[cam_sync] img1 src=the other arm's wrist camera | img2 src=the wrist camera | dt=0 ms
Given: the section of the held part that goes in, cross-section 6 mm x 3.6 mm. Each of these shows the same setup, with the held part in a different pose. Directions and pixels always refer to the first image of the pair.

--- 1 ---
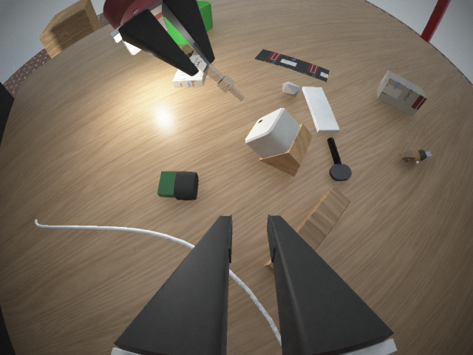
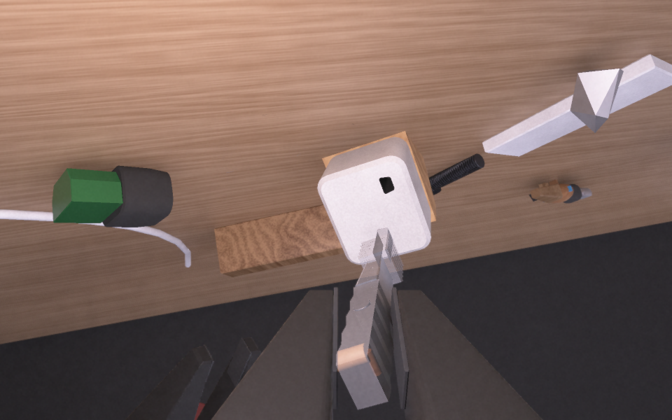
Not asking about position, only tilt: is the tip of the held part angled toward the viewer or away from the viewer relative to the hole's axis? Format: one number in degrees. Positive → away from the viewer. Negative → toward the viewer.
-7.9
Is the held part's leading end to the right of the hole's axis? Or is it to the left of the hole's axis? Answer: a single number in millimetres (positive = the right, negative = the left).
4

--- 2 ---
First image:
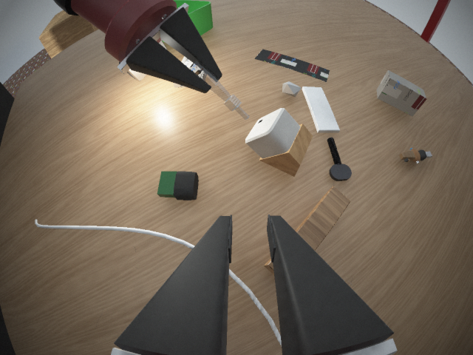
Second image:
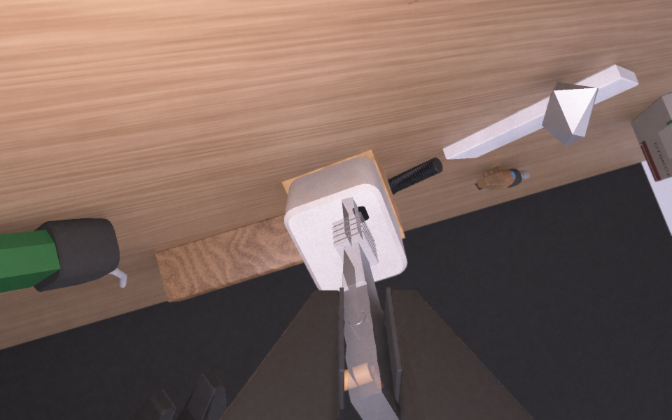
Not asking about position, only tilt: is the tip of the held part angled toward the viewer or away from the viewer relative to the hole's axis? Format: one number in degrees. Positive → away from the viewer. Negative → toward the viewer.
0.6
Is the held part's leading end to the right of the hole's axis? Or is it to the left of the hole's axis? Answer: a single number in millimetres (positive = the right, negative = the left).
-7

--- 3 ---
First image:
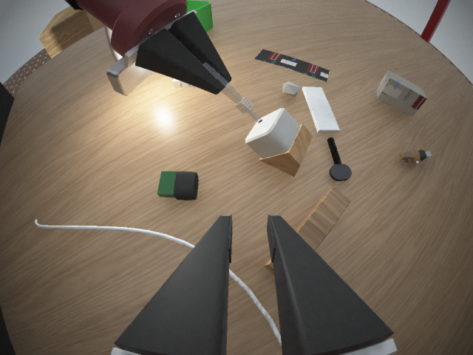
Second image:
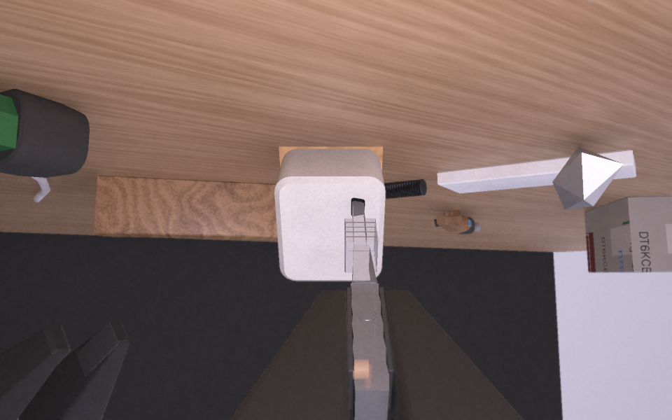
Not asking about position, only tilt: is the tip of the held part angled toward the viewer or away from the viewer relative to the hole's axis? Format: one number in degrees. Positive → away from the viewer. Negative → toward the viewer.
0.0
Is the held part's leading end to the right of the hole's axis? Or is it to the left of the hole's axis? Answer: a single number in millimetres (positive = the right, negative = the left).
0

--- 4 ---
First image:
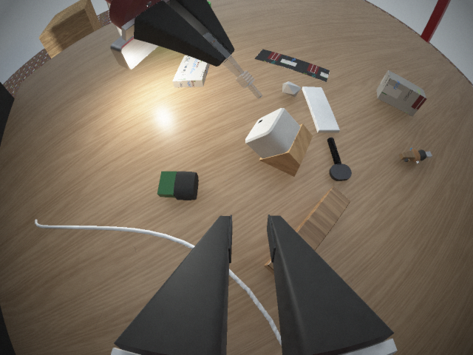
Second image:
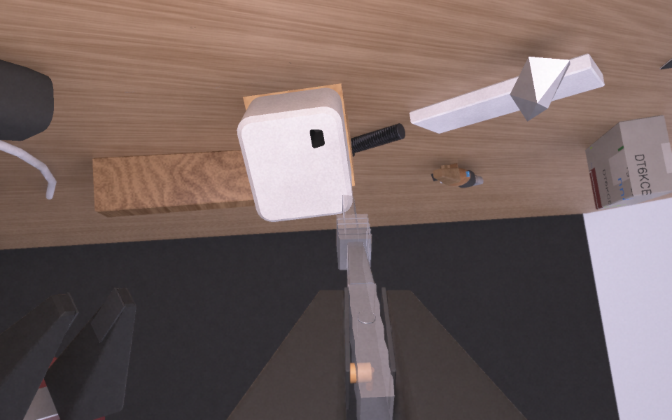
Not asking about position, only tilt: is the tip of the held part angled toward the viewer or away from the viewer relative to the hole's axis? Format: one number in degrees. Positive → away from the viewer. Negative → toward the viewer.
0.6
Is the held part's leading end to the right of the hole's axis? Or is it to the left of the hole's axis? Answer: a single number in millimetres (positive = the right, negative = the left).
16

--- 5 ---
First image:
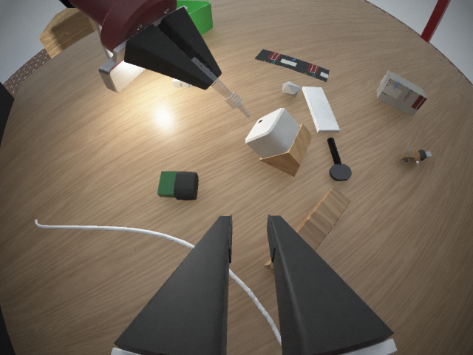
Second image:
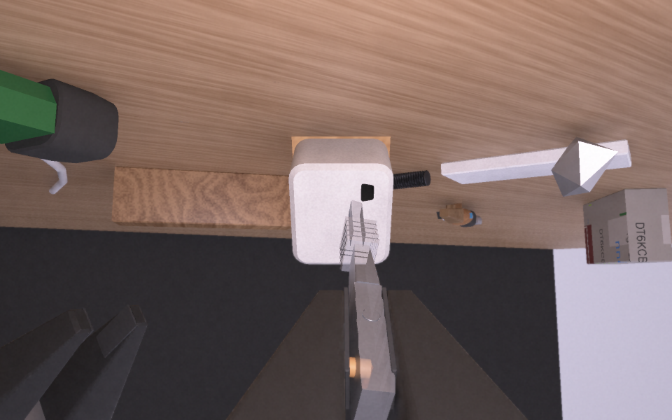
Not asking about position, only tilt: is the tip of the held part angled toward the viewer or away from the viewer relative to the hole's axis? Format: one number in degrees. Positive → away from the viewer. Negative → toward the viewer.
-0.5
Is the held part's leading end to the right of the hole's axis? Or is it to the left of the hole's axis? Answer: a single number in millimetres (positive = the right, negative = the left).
-4
